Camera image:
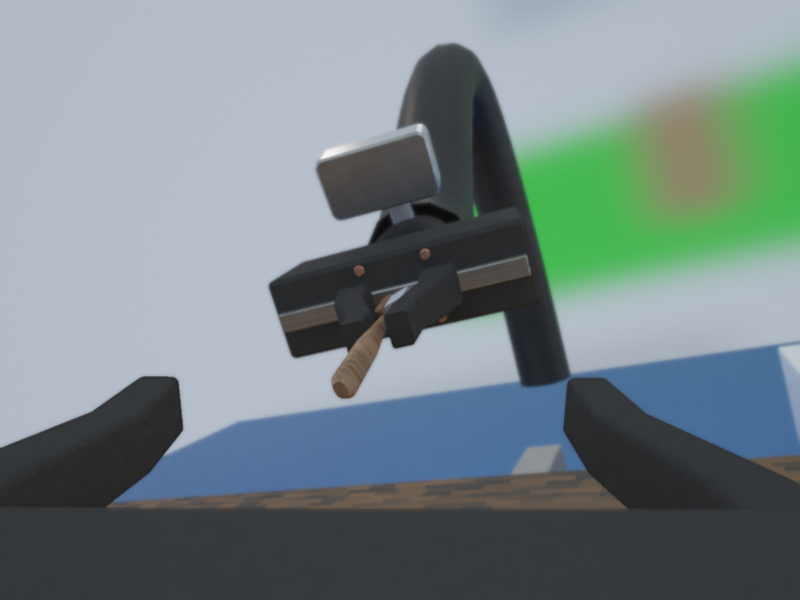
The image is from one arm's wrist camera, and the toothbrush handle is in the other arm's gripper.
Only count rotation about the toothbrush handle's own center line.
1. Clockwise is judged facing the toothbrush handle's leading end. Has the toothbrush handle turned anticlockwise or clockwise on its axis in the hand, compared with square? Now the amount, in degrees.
17.7° anticlockwise
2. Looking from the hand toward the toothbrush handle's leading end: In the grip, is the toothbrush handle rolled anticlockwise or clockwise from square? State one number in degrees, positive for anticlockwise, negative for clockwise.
-17.7
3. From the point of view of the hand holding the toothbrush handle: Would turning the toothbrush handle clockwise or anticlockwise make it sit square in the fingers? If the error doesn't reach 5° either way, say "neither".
anticlockwise
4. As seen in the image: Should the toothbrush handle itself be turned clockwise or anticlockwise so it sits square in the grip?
clockwise
